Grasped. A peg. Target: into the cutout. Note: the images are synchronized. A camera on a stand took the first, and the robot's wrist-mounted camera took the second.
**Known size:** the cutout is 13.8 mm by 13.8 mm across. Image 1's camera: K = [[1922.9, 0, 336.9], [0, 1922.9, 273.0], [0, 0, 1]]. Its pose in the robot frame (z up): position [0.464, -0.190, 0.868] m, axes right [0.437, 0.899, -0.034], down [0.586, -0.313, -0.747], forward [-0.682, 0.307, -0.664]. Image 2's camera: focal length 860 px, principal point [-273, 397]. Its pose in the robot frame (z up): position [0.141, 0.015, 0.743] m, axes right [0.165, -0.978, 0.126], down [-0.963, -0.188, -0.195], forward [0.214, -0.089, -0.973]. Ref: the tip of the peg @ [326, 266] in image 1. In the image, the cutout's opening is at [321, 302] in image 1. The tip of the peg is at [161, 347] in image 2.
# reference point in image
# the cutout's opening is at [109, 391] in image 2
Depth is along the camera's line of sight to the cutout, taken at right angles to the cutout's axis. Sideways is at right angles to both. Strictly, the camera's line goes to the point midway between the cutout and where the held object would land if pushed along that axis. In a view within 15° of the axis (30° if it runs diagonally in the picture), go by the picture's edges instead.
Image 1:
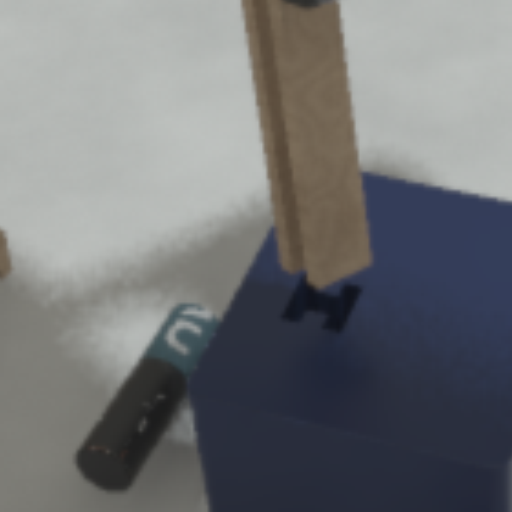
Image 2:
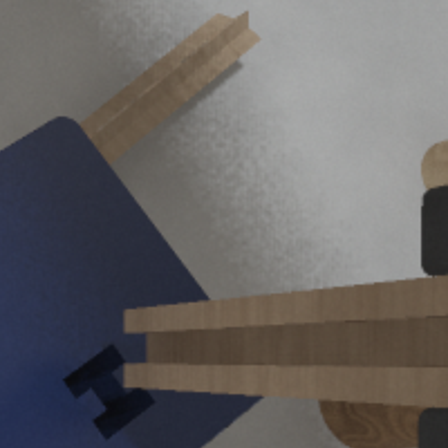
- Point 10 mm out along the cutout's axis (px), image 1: [318, 269]
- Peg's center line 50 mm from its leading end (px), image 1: [294, 37]
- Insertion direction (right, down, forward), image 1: [0.06, 0.70, 0.71]
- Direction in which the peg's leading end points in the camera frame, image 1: [0.12, 0.88, 0.47]
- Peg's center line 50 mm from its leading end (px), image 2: [402, 342]
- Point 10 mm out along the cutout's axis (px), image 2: [143, 377]
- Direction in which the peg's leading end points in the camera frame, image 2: [-0.06, -0.05, 1.00]
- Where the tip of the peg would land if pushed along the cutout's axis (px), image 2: [110, 370]
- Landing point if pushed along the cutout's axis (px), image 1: [330, 315]
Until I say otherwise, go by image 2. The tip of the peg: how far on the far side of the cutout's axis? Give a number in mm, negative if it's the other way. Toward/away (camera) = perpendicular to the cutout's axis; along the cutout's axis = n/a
+2.2
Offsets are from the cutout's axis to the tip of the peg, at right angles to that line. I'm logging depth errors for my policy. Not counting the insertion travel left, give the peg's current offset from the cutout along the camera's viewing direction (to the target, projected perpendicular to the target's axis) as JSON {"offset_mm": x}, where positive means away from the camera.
{"offset_mm": 2.2}
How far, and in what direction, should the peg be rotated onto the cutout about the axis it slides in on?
31.4 degrees counterclockwise
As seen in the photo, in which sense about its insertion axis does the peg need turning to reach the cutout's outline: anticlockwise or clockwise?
anticlockwise
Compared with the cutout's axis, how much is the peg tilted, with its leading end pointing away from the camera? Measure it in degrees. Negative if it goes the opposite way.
+13.1
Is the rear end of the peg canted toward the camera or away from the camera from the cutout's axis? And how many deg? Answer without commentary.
Toward, 13.1 degrees
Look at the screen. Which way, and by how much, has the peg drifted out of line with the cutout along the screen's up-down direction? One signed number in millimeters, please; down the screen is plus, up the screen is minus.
-3.6 mm
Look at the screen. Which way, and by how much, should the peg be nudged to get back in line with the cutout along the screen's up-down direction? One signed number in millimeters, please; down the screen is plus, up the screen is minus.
+3.6 mm
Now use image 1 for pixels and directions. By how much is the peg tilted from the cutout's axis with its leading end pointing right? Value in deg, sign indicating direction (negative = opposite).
+2.4
